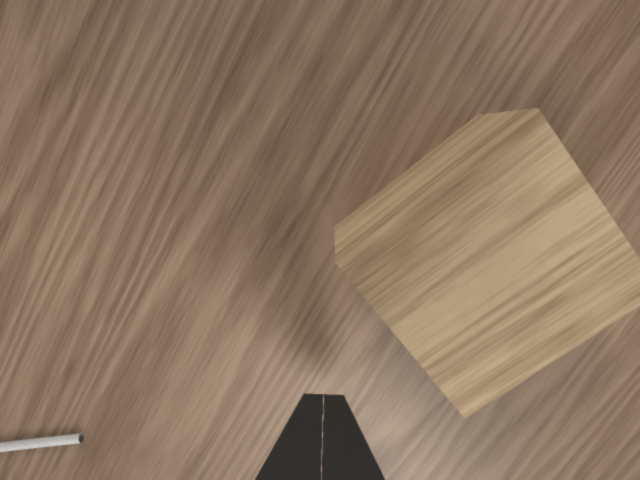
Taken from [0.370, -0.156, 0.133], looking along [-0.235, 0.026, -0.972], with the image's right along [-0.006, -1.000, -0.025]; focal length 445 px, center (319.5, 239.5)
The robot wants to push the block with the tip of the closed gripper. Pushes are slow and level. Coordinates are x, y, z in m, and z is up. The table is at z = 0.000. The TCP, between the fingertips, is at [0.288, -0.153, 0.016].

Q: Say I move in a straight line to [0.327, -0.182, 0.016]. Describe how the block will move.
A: It slides along with almost no turn.
